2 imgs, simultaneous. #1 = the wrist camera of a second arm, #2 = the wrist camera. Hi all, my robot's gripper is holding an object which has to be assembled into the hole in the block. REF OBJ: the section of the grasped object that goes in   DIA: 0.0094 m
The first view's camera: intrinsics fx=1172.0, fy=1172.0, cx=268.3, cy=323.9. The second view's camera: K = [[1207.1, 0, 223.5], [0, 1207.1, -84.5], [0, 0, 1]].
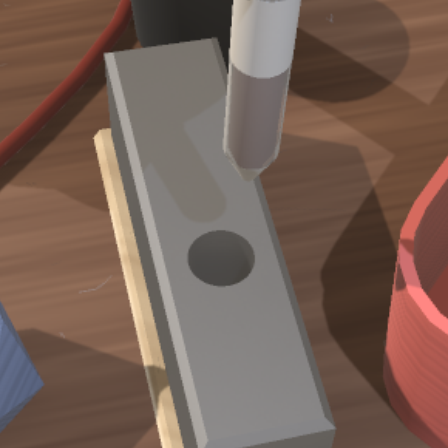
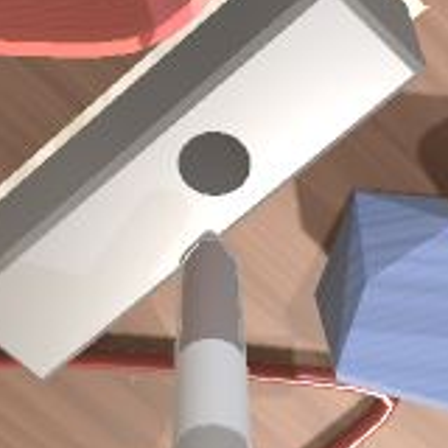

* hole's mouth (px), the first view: (221, 257)
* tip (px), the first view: (248, 175)
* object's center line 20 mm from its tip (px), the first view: (255, 102)
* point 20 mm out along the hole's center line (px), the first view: (223, 196)
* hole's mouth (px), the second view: (214, 164)
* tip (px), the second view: (209, 236)
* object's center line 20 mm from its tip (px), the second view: (210, 315)
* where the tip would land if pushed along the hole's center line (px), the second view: (213, 141)
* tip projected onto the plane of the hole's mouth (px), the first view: (241, 268)
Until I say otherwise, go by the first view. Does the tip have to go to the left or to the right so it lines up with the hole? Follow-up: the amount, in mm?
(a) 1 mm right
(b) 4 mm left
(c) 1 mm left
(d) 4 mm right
b
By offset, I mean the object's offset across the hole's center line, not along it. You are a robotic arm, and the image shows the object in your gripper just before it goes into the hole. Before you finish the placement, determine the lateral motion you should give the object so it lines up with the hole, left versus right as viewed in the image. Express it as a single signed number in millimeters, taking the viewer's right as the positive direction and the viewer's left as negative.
-4 mm
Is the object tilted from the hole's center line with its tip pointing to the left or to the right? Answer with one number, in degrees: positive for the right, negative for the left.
-1
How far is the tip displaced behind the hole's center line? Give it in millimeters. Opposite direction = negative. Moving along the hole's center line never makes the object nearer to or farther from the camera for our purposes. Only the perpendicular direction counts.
-2
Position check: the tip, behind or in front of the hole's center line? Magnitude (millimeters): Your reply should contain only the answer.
2 mm in front
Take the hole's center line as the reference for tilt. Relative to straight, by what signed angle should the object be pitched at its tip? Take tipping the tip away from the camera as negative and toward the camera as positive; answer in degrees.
+3°
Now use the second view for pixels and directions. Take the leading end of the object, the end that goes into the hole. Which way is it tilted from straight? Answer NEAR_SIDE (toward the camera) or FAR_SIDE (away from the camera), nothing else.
FAR_SIDE
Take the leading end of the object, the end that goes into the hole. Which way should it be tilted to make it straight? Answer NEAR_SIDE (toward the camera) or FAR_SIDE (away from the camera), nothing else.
NEAR_SIDE
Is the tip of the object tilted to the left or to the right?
The tip is tilted to the left.
